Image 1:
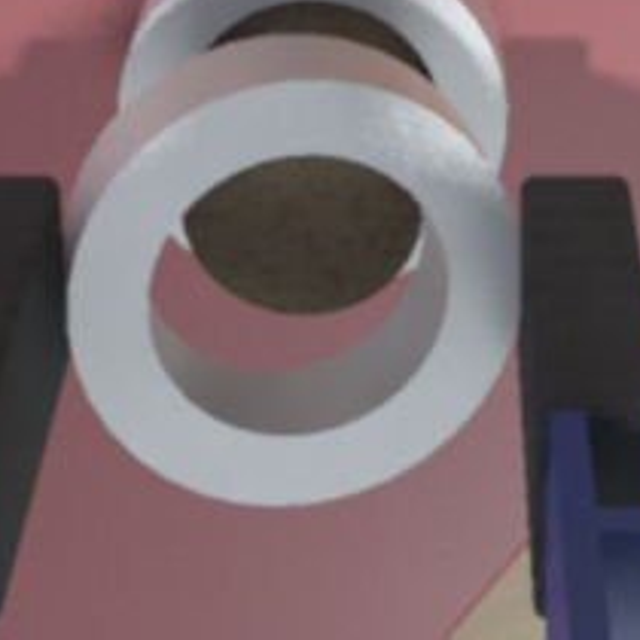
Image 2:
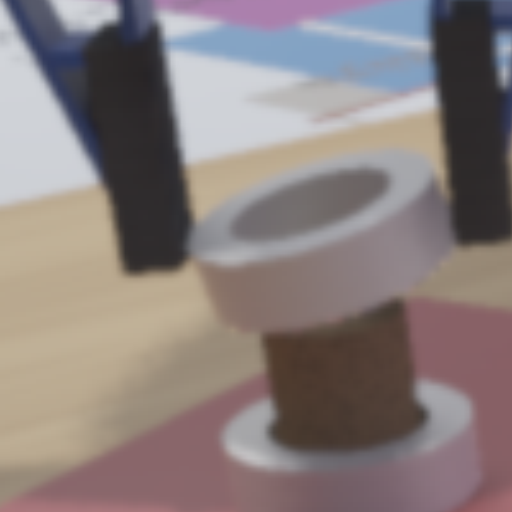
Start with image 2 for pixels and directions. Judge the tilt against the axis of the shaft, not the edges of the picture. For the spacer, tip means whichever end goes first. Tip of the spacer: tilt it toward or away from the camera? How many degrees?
Toward, 3°
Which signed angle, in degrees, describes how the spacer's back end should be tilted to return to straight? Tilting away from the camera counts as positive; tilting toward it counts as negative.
+3°
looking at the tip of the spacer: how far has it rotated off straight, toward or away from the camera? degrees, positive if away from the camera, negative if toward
+3°
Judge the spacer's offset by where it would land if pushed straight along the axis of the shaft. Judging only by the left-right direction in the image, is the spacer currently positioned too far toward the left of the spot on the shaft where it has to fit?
No
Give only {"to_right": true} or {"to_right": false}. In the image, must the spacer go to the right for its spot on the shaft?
{"to_right": false}
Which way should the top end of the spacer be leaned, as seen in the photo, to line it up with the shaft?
Right
